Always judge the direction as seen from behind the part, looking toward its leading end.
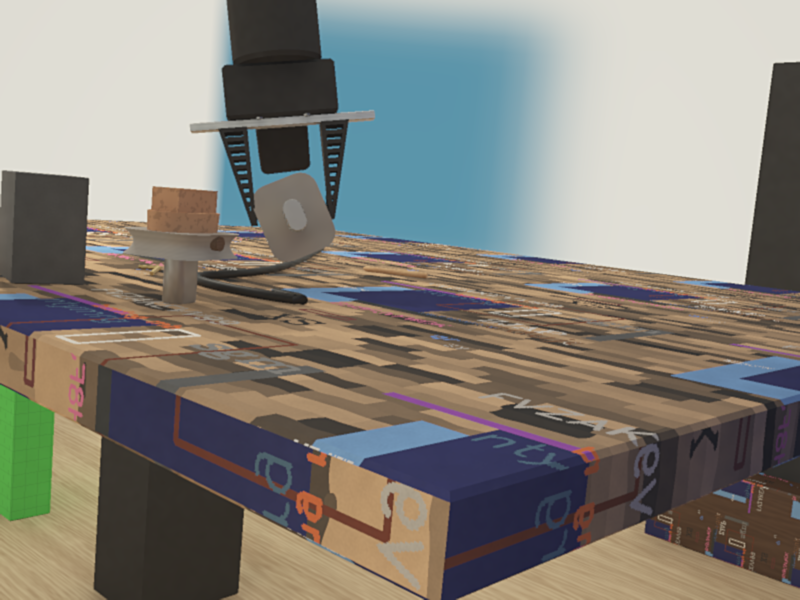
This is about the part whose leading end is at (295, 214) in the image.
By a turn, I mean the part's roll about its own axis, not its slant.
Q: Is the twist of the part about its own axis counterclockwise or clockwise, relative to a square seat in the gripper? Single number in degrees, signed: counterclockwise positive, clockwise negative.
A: -17
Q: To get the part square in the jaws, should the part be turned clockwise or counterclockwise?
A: Counterclockwise
